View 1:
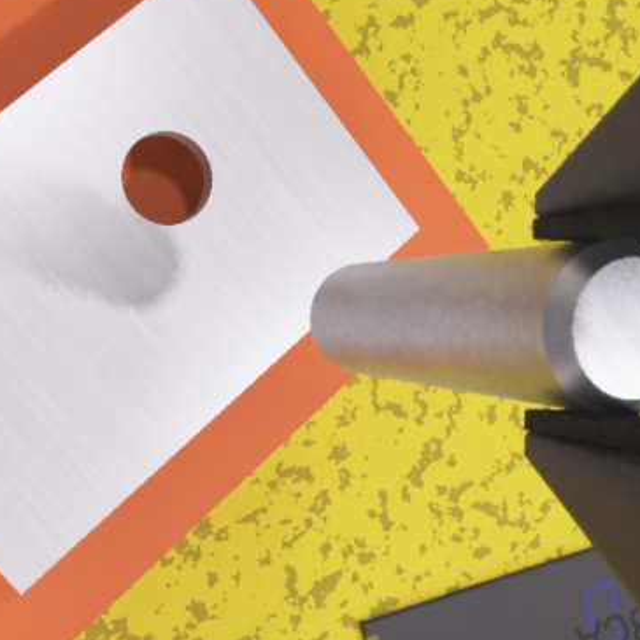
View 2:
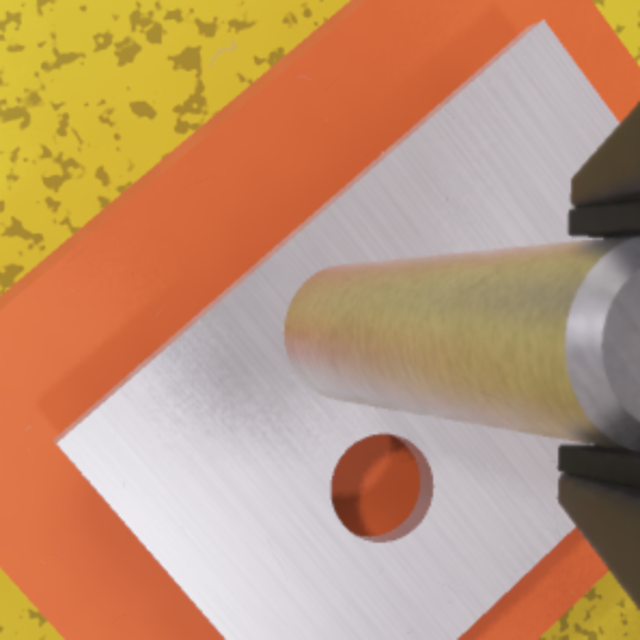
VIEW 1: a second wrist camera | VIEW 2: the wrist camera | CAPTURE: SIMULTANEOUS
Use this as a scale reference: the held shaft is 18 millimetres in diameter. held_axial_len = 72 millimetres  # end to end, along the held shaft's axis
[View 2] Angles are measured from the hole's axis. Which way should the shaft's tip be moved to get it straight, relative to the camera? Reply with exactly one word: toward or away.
away

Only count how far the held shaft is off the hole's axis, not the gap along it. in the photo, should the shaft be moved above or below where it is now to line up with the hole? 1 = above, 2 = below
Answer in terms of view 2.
2

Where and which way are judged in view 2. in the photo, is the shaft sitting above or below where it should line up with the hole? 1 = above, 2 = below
1

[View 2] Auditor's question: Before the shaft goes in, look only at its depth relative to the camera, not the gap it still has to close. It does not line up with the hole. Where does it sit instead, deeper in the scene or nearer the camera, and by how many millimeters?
Nearer the camera, 26.6 mm
